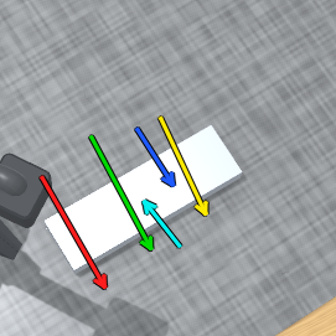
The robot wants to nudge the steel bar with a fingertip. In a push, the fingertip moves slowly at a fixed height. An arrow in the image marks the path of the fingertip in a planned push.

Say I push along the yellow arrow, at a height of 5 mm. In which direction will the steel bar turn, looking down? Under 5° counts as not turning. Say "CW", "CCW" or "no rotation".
CW
